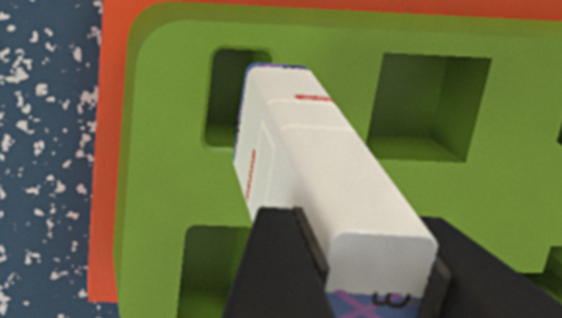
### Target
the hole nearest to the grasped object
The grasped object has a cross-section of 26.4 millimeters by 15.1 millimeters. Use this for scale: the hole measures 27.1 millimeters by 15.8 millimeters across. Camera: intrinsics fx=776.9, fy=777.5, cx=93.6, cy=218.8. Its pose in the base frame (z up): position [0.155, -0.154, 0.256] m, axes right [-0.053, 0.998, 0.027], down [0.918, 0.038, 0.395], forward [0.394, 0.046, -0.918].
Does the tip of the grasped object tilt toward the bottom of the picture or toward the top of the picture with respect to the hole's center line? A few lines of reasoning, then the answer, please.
Tip at (270, 117)
50 mm back along its center line: (317, 213)
If it were straight, that would be at (336, 194)
The difference has a component of 18.9 px toward the bottom of the picture
At about 5.18 px/mm, that's 18.9 / 5.18 = 3.6 mm
Its back end leans asin(3.6 / 50) = 4° that way, so its tip points toward the top of the picture
Final answer: up
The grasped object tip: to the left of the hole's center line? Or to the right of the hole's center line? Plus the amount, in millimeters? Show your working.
Tip at (270, 117), hole at (238, 100)
Gap along the axis ≈ 24.7 mm
Pushed straight in, it lands at (248, 92)
Its miss has a component of 9.8 px to the right
Scale that way ≈ 3.71 px/mm
Offset = 9.8 / 3.71 = 2.6 mm
Final answer: right, 2.6 mm
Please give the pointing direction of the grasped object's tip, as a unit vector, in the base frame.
[-0.08, 0.05, -1.00]
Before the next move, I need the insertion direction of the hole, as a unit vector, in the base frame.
[0.00, 0.00, -1.00]
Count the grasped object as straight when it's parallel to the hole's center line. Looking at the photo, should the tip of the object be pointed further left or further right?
It should be pointed further left.
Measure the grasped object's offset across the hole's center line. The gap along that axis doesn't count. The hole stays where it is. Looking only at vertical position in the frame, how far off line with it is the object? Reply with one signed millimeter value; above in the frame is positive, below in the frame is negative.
+2.3 mm
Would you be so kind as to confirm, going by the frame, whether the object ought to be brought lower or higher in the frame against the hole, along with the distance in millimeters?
Lower, 2.3 mm
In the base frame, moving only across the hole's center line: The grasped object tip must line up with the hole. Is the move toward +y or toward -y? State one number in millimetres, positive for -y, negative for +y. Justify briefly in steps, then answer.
Move to the right ≈ -2.6 mm, along [-0.05, 1.00, 0.00]
Move toward the bottom of the picture ≈ 2.3 mm, along [1.00, 0.05, 0.00]
y: -2.6 × 1.0 + 2.3 × 0.05 = -2.5 mm
Final answer: 2.5
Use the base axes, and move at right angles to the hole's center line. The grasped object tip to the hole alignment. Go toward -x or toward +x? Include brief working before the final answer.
Move to the right ≈ -2.6 mm, along [-0.05, 1.00, 0.00]
Move toward the bottom of the picture ≈ 2.3 mm, along [1.00, 0.05, 0.00]
x: -2.6 × -0.05 + 2.3 × 1.0 = 2.4 mm
Final answer: +x
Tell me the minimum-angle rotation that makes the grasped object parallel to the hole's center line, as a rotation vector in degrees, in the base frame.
[-3, -4, 0]
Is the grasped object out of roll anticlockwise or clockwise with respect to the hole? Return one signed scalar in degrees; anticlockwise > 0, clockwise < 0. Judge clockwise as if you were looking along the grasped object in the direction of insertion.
0
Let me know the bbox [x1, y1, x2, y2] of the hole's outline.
[203, 48, 274, 150]
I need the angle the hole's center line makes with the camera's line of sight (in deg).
19°
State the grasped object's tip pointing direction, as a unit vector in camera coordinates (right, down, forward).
[0.03, -0.46, 0.89]
